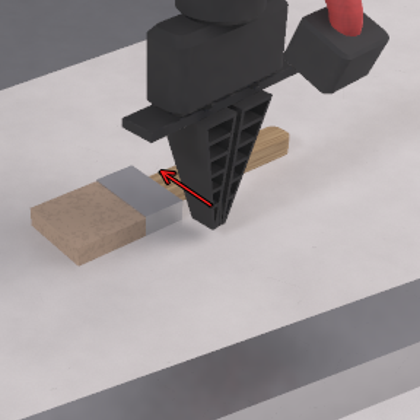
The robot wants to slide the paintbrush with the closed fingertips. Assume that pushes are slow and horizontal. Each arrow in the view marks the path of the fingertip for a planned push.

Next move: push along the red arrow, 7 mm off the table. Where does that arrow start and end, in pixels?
From (210, 205) to (161, 171)

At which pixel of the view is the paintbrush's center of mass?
(153, 193)

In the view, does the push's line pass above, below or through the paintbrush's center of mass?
Above it

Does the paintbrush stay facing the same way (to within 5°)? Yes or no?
No
